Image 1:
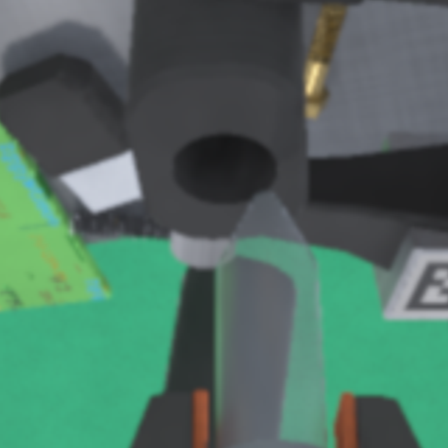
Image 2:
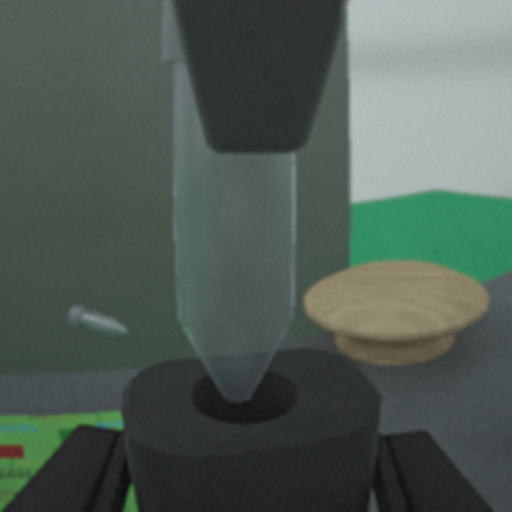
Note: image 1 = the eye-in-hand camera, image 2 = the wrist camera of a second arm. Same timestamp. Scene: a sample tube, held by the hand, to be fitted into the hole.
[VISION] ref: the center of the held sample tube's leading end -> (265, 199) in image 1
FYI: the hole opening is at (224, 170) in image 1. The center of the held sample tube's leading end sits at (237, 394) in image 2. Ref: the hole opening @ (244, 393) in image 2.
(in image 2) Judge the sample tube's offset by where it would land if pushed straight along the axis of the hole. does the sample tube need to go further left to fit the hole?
no
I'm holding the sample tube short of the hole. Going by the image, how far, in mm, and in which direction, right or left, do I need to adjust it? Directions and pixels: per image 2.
1 mm, right
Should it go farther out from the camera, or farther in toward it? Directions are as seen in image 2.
Farther out from the camera, 5 mm.
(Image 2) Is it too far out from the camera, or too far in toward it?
Too far in toward the camera, 5 mm.
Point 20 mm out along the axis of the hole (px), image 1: (222, 309)
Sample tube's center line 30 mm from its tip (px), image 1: (271, 421)
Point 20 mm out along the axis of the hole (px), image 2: (241, 241)
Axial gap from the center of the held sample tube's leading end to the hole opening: 0.3 cm
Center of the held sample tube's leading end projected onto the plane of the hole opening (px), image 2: (238, 417)
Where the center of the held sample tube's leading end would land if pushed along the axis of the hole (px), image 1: (265, 178)
